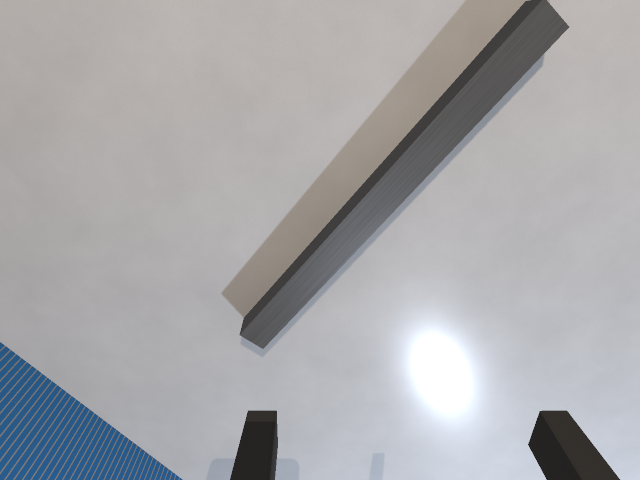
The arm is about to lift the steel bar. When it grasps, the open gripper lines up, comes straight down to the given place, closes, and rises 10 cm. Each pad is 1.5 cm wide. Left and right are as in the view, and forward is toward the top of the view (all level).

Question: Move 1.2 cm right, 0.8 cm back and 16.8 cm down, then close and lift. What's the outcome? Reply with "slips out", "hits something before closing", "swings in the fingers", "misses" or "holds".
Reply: swings in the fingers

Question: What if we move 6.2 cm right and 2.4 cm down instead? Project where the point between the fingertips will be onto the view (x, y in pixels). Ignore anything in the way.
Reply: (565, 368)

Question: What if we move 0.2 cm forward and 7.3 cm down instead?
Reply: (374, 290)

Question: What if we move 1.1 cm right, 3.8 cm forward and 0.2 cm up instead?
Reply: (462, 330)
